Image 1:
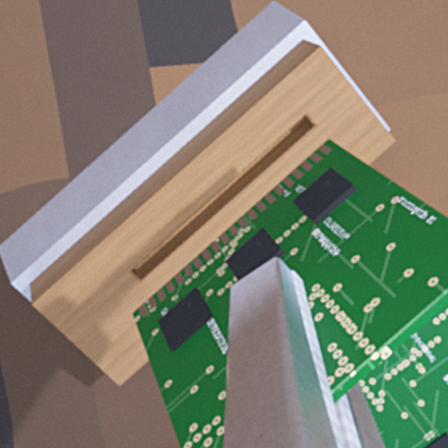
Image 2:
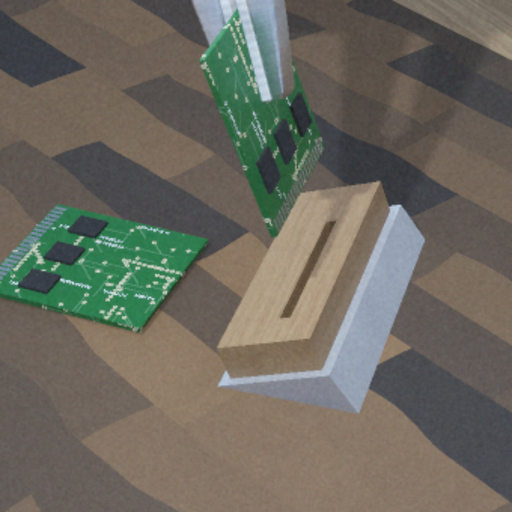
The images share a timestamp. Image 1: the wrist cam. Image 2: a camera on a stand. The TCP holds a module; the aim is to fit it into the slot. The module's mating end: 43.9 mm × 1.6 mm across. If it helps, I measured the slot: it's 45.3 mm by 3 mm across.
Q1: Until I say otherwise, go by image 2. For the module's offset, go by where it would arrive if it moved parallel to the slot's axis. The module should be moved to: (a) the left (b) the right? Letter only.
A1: a
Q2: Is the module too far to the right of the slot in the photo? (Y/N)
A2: Y
